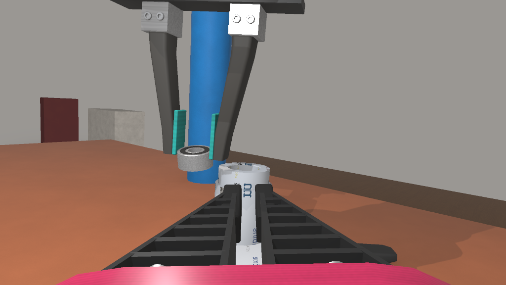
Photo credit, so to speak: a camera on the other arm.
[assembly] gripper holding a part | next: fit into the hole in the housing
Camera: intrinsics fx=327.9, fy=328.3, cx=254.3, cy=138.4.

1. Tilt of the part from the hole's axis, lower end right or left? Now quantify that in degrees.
Right, 4°
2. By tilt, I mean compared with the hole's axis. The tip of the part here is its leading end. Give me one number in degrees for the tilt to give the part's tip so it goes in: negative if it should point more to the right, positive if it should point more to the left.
+4°
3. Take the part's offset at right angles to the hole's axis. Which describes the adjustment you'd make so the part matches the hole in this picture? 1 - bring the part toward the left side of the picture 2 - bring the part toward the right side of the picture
2
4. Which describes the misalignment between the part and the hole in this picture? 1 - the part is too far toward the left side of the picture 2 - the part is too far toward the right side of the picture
1
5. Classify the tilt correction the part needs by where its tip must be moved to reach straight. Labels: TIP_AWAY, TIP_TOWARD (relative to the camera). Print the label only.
TIP_TOWARD
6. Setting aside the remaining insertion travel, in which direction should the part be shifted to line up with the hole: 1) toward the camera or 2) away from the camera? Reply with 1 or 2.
2
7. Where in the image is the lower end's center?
(195, 165)
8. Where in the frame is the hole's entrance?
(244, 167)
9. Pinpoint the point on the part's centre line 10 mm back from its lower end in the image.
(195, 150)
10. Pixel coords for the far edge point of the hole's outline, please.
(243, 164)
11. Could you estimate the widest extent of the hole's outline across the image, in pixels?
32 px
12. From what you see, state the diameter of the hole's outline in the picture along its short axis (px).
6 px
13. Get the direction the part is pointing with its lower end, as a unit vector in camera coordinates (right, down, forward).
[0.01, 0.96, 0.27]
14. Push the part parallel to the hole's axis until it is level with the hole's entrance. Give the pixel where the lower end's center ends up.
(195, 170)
